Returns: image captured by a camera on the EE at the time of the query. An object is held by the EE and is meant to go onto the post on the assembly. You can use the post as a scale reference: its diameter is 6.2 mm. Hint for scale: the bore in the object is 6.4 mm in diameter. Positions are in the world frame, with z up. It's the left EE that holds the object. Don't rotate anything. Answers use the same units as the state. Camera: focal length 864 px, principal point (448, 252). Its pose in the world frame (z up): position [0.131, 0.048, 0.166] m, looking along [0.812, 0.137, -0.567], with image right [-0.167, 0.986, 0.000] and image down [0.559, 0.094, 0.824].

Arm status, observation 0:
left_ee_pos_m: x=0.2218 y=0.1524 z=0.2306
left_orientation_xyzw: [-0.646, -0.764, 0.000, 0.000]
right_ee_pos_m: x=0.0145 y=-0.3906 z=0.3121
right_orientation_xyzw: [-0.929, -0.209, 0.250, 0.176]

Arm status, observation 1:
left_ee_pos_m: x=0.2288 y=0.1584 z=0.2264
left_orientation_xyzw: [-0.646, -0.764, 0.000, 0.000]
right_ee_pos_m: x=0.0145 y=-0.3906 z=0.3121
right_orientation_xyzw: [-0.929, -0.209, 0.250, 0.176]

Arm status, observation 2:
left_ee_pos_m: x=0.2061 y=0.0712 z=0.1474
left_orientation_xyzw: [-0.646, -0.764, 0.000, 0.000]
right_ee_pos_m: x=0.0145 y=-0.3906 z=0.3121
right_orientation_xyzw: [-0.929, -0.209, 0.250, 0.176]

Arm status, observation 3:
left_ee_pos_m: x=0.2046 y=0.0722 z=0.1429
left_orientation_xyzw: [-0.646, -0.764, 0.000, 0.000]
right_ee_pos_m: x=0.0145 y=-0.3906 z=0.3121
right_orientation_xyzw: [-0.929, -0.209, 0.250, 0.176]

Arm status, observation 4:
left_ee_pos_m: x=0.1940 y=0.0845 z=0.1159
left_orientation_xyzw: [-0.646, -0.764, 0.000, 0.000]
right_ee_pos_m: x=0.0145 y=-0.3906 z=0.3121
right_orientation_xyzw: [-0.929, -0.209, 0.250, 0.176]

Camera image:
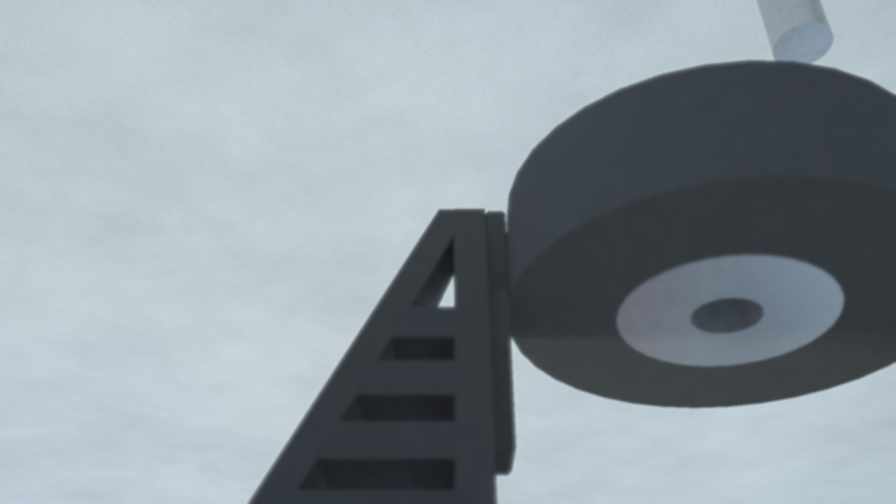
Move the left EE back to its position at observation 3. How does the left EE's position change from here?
x=0.0106 y=-0.0123 z=0.0270

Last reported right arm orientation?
[-0.929, -0.209, 0.250, 0.176]

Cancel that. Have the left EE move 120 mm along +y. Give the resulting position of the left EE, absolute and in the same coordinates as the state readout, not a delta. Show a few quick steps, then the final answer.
Now at x=0.1940 y=0.0845 z=0.1159
Move by x=0.0000 y=0.1200 z=0.0000
x: 0.1940 + 0.0000 = 0.1940
y: 0.0845 + 0.1200 = 0.2045
z: 0.1159 + 0.0000 = 0.1159
So: x=0.1940 y=0.2045 z=0.1159
